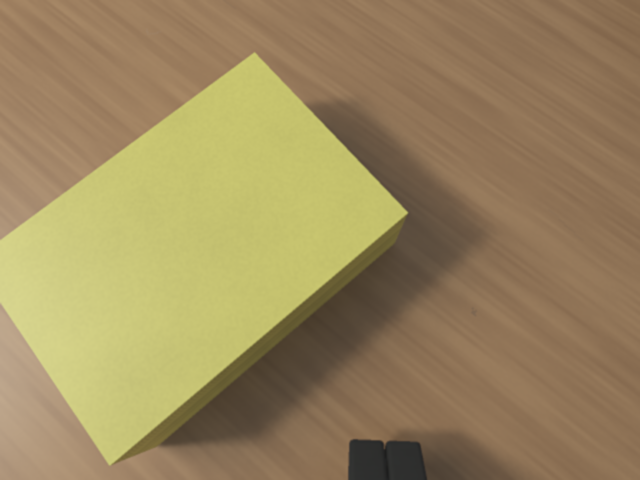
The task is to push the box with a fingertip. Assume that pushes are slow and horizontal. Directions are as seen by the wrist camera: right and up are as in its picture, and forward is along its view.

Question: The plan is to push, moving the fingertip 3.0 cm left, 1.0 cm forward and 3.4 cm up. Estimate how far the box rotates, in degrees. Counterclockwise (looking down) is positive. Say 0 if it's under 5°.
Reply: 0
